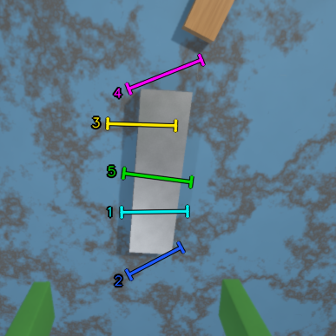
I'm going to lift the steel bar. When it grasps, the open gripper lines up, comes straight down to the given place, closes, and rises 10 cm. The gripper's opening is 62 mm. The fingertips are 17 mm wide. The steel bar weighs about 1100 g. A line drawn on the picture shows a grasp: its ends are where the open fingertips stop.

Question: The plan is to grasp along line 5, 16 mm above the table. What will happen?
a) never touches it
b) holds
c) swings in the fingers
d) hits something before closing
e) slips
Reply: b
